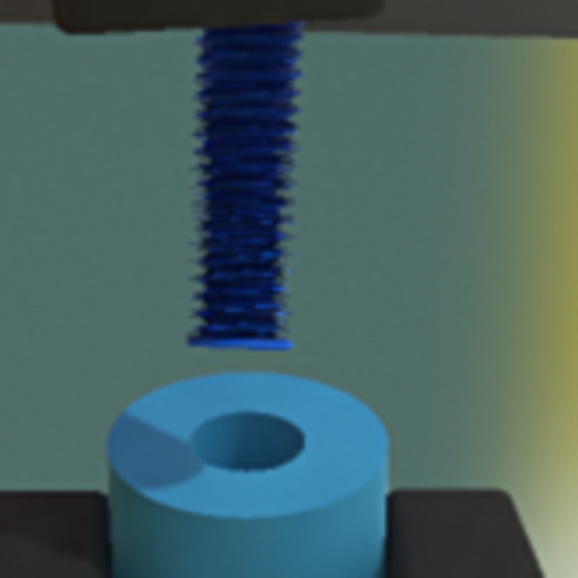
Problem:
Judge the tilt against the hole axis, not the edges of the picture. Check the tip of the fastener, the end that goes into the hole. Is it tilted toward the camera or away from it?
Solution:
Toward the camera

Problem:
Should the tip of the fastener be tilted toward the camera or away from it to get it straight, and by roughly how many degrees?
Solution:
Away from the camera, 27°

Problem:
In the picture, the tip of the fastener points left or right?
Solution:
left

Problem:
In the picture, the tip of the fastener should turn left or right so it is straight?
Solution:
right

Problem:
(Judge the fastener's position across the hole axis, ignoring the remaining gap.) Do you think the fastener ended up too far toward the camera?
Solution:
Yes

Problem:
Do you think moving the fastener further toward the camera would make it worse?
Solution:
Yes

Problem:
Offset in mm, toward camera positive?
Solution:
3.0 mm
